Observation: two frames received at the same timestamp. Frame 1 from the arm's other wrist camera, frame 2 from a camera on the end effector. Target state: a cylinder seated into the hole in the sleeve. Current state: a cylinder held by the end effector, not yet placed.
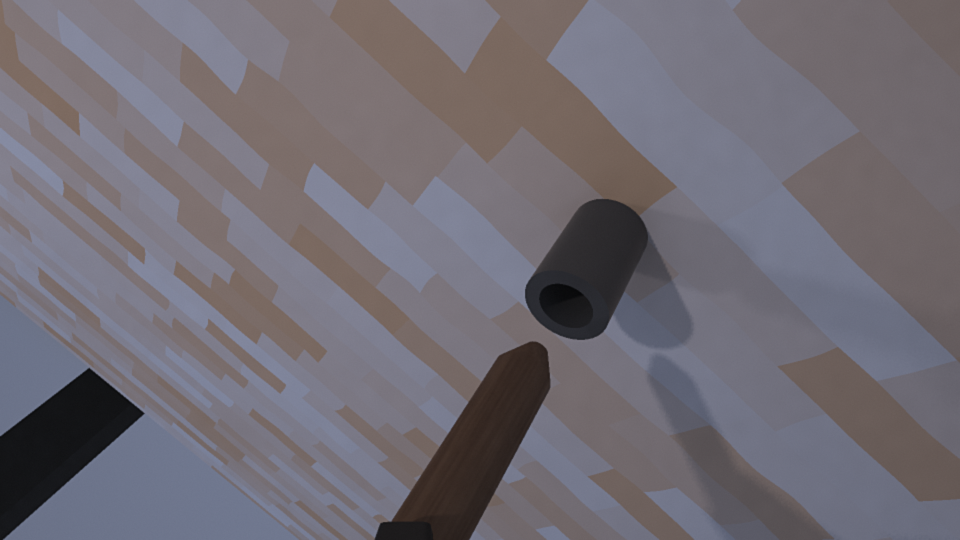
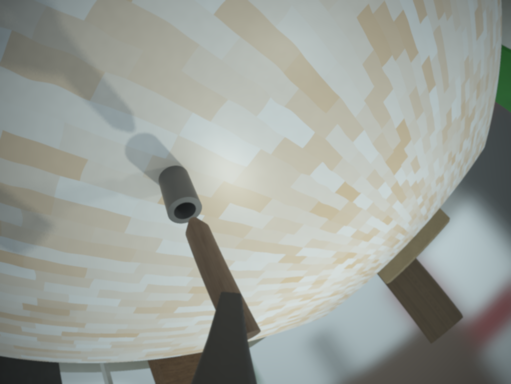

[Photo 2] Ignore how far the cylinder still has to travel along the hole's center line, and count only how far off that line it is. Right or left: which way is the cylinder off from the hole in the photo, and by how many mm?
Right, 3 mm

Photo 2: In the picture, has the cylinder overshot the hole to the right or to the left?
It has overshot to the right.

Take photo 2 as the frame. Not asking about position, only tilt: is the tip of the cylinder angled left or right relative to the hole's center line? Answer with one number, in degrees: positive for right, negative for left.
0

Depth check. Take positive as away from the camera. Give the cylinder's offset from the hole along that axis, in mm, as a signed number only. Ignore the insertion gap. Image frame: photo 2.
-4

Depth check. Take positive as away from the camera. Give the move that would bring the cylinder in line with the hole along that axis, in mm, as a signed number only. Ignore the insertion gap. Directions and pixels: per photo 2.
+4
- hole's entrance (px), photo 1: [565, 306]
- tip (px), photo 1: [537, 349]
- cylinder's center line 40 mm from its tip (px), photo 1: [458, 482]
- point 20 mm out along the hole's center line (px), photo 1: [534, 359]
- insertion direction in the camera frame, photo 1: [0.47, -0.60, 0.65]
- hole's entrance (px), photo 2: [185, 210]
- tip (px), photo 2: [193, 220]
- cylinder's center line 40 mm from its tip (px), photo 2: [216, 276]
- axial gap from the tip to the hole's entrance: 13 mm
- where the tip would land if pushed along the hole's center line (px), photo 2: [187, 205]
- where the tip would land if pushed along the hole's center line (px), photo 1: [557, 315]
